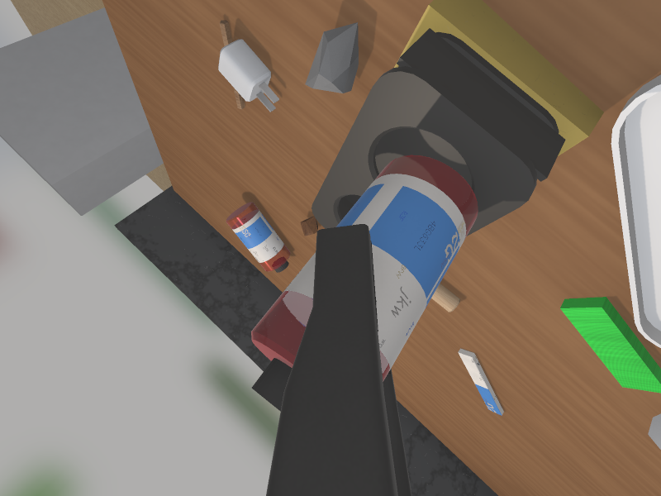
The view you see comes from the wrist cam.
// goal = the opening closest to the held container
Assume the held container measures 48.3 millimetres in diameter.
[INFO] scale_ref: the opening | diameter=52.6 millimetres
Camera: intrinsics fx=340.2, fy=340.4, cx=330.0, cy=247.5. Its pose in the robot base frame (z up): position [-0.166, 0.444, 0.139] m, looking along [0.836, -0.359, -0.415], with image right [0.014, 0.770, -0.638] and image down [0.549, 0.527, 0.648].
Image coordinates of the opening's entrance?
[417, 177]
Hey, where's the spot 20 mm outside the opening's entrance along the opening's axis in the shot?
[397, 204]
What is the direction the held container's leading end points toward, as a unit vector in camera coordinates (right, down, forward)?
[0.57, -0.71, 0.42]
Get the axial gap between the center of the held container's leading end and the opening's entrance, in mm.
9 mm
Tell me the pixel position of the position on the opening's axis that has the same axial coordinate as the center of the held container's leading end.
[408, 189]
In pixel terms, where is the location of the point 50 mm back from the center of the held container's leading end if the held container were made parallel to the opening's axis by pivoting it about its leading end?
[373, 274]
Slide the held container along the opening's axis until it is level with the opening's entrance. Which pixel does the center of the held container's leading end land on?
[436, 183]
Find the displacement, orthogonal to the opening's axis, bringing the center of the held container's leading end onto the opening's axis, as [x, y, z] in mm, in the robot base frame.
[1.9, -9.9, 0.8]
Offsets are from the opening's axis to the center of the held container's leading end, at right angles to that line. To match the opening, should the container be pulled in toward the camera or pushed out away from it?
Pushed out
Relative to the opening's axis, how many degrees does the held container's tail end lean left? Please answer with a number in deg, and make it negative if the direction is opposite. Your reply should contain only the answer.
0
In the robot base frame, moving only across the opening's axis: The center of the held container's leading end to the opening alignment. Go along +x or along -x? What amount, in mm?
+x, 2 mm
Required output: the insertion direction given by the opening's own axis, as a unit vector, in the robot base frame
[-0.04, -0.09, -1.00]
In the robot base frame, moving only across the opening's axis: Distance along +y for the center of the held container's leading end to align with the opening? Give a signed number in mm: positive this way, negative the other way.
-10
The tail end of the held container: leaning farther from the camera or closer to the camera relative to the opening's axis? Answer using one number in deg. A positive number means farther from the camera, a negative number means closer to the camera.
0
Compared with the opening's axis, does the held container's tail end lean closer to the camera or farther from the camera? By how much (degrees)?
0°
